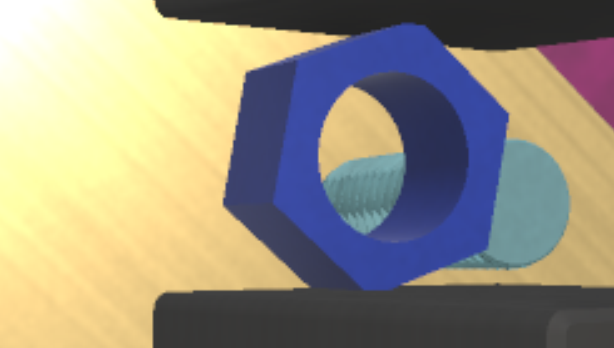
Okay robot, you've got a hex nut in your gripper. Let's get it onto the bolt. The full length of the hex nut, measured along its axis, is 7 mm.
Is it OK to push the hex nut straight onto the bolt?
No. Tilt the hex nut's back end 3° toward the viewer, pivoting on its leading end. Move the hex nut 3.3 mm toward the bottom of the picture and 12.1 mm away from the viewer. Then slide it straight on.
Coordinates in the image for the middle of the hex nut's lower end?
(335, 162)
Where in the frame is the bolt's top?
(516, 203)
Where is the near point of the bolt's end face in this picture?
(459, 209)
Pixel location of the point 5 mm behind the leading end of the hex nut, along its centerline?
(378, 158)
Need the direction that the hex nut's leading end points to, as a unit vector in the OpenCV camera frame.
[-0.38, 0.00, 0.92]
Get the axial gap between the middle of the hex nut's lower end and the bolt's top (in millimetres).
1.5
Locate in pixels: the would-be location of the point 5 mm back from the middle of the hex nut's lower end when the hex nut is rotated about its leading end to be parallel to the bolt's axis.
(374, 157)
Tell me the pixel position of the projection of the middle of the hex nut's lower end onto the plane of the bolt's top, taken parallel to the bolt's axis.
(324, 164)
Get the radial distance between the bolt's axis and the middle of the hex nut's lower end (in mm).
12.6
